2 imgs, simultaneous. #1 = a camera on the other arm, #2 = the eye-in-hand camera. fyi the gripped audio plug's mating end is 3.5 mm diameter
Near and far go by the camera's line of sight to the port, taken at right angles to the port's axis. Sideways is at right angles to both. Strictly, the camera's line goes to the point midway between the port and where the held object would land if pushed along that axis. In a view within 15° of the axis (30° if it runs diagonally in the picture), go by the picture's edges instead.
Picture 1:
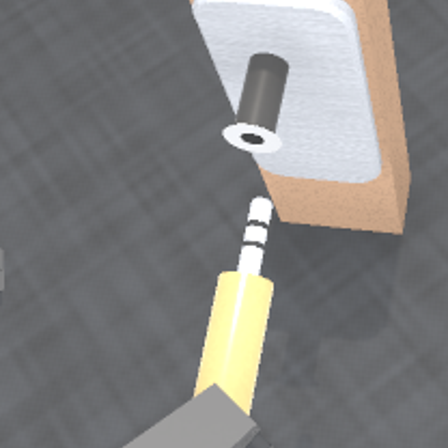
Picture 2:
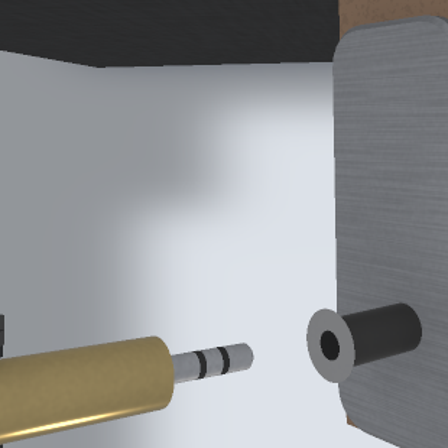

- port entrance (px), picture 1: [252, 138]
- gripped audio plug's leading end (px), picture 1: [262, 200]
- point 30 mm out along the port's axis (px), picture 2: [136, 394]
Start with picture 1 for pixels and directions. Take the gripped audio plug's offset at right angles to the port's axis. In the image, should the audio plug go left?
Yes
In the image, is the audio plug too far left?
No
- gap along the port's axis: 11.2 mm
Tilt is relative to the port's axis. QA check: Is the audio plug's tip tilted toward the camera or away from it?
The tip is tilted 2.5° toward the camera.
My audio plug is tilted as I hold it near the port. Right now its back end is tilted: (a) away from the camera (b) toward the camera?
a
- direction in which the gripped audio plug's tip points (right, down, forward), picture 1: [0.14, -0.91, 0.39]
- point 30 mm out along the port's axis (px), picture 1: [214, 305]
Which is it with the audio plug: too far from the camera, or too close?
Too close to the camera, 1.2 mm.
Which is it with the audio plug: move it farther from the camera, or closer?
Move it farther from the camera, 1.2 mm.
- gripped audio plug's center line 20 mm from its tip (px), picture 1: [239, 317]
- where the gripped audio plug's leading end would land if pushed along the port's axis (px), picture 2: [311, 340]
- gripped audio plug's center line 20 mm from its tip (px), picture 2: [112, 380]
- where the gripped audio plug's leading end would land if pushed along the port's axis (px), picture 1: [275, 140]
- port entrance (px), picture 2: [329, 345]
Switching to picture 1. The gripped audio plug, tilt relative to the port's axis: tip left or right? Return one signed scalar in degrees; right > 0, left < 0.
-0.8
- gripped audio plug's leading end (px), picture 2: [248, 355]
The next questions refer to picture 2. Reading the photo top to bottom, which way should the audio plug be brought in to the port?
Toward the bottom
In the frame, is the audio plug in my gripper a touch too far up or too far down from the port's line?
up
